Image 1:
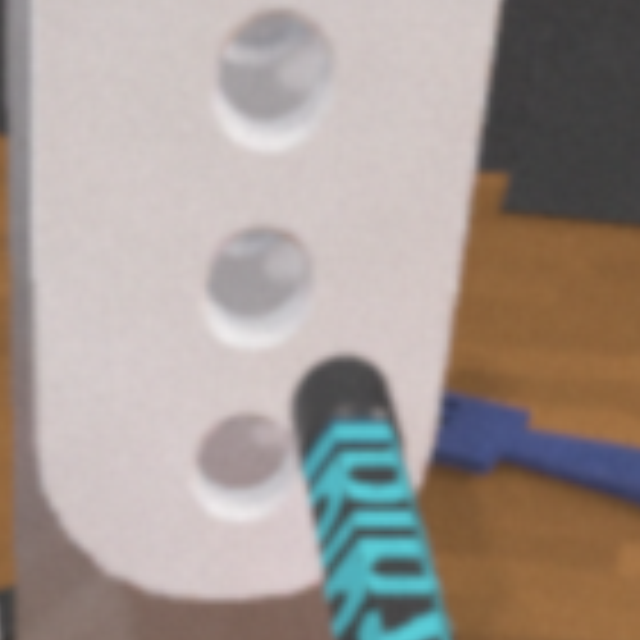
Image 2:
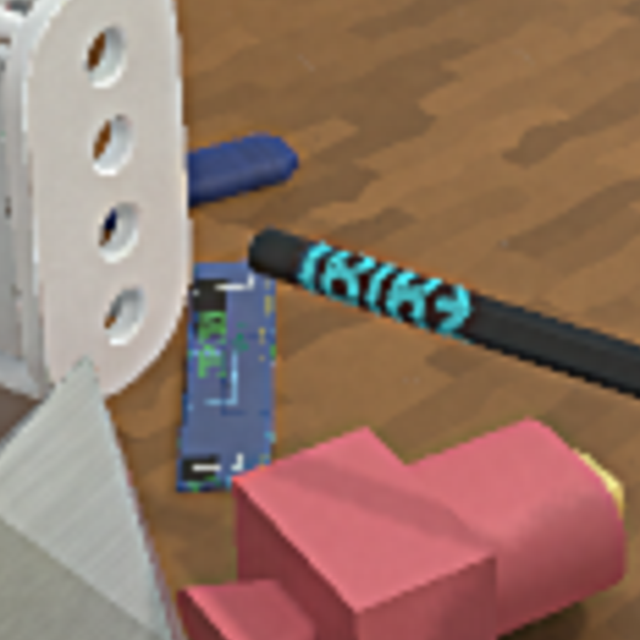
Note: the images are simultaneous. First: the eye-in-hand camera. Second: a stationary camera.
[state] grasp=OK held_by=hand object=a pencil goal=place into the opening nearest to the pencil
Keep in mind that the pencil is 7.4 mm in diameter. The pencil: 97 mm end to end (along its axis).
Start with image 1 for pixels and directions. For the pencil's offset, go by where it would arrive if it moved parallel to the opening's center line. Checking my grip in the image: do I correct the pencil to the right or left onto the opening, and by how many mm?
Left, 4.5 mm
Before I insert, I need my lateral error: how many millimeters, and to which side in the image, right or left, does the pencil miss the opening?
4.5 mm, right
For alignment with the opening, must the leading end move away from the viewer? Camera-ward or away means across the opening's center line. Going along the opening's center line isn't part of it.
Yes
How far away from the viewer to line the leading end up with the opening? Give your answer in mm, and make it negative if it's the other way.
0.8
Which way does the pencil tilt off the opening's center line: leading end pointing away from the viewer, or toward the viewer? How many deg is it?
0 degrees
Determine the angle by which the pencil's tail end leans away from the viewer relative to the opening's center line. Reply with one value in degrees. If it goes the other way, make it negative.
0
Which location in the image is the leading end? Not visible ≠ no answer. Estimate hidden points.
x=338, y=398
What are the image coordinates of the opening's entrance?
x=257, y=288
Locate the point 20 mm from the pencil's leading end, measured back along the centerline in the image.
x=370, y=538
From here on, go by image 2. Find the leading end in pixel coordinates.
x=258, y=248
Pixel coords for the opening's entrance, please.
x=120, y=231
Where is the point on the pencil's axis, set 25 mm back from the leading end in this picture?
x=393, y=292
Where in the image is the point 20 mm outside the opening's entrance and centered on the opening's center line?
x=223, y=266
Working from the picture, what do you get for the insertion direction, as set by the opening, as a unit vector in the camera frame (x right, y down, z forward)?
[-0.88, -0.20, 0.42]
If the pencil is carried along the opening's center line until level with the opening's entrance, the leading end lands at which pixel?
x=137, y=208
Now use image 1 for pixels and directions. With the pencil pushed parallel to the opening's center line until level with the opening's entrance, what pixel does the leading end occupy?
x=311, y=263
